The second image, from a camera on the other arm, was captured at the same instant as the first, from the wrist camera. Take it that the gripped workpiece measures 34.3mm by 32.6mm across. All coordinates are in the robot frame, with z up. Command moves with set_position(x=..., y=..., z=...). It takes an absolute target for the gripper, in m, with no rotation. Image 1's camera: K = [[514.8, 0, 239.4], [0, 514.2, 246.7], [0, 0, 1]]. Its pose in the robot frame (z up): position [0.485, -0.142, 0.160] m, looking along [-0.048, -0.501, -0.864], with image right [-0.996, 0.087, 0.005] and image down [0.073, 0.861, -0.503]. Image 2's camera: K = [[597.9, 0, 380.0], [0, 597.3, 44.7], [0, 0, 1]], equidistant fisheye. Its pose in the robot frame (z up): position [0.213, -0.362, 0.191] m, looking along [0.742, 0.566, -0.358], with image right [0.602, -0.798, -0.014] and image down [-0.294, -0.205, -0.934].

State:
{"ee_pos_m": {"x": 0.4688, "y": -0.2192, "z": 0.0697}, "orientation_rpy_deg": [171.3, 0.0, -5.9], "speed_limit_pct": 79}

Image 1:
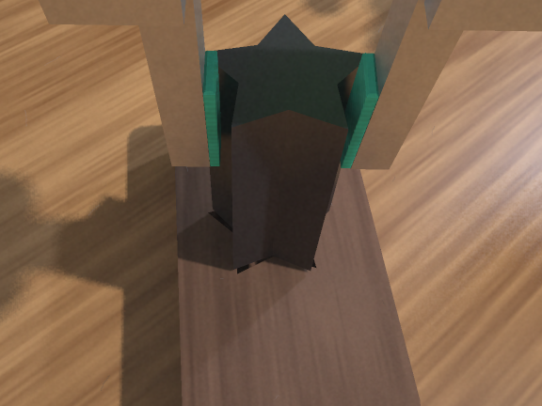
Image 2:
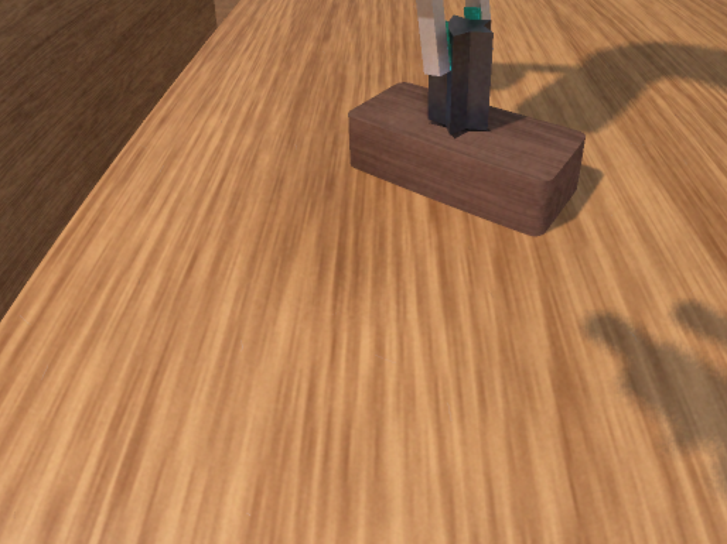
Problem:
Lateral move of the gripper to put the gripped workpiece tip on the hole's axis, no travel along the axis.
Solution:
set_position(x=0.4688, y=-0.2202, z=0.0697)
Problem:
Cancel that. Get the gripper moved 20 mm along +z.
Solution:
set_position(x=0.4688, y=-0.2192, z=0.0897)
